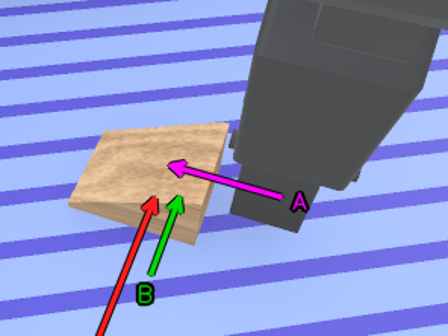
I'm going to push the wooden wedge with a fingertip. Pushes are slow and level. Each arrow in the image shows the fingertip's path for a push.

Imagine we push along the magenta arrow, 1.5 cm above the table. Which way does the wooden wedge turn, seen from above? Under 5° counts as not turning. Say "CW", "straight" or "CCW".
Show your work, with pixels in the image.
The push goes from (280, 196) to (171, 165).
In the image, it goes mostly left.
The center of mass is at (163, 177). Projected to the push's height, it's at (164, 164).
The push's line passes through the center of mass.
Pushing left, through the center of mass, slides it with almost no turn.
Answer: straight
